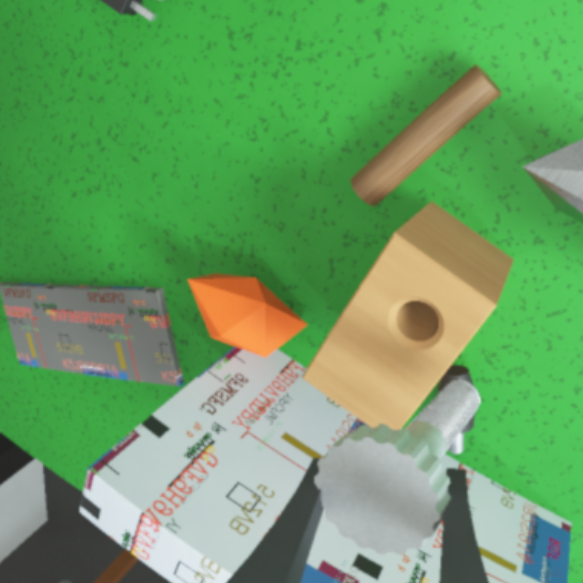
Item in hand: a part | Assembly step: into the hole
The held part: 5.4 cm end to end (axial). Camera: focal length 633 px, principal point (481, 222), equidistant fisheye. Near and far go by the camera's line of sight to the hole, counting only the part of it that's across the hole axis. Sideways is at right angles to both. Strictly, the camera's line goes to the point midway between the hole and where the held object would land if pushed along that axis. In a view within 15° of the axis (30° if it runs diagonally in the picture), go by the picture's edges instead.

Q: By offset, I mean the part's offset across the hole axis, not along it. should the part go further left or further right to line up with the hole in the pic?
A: further left
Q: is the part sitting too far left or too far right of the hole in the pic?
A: too far right
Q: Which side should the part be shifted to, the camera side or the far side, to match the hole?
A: The camera side, 8.6 mm.
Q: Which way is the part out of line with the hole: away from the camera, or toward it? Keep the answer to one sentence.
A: It is out of line away from the camera.
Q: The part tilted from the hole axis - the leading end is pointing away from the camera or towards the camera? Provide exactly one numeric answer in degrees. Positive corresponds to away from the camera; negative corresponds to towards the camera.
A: 5
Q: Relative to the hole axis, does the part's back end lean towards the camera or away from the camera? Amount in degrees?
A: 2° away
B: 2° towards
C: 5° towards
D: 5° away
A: C
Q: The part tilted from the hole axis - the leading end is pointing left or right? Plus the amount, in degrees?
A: right, 9°
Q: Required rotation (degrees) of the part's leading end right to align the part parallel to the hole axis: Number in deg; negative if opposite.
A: -9
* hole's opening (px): (415, 323)
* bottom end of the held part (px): (461, 397)
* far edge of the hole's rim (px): (407, 341)
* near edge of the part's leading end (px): (469, 382)
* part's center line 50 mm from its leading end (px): (383, 488)
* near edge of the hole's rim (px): (424, 305)
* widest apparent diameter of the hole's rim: 45 px
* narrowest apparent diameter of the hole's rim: 39 px
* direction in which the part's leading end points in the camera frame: [0.25, -0.08, 0.97]
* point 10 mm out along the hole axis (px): (405, 339)
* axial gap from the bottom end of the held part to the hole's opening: 8.4 mm
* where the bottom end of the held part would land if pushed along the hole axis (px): (467, 382)
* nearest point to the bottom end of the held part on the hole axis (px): (407, 336)
